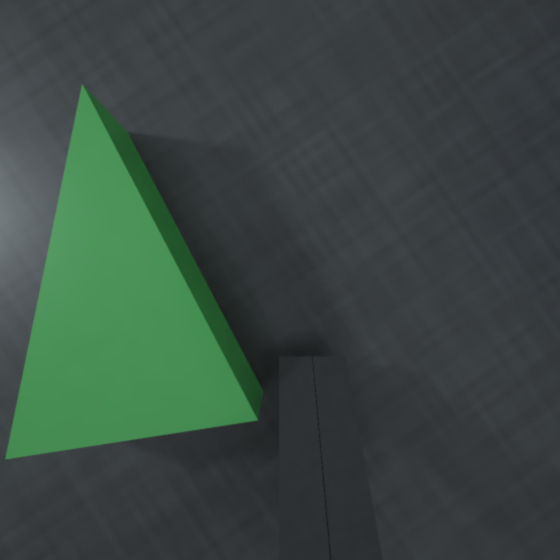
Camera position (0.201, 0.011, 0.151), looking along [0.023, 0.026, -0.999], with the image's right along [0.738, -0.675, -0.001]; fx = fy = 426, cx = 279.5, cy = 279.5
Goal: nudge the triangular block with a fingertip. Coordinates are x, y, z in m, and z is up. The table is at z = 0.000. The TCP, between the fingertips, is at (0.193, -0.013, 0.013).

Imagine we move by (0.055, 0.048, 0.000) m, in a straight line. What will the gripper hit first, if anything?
Nothing

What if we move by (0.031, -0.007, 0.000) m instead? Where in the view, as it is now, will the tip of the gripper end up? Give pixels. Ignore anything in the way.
(397, 315)

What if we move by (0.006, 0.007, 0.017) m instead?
(315, 339)
